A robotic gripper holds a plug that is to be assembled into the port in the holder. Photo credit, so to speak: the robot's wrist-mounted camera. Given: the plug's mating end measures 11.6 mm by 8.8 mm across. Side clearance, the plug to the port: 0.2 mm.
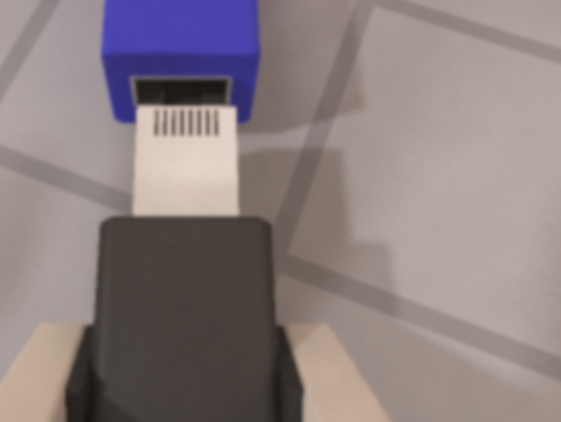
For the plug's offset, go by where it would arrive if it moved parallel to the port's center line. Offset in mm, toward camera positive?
4.1 mm
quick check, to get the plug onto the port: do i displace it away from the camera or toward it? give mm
away from the camera, 4.1 mm
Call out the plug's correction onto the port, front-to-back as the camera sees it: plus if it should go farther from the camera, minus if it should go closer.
+4.1 mm
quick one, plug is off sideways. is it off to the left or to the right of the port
to the right
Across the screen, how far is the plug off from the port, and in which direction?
0.7 mm to the right
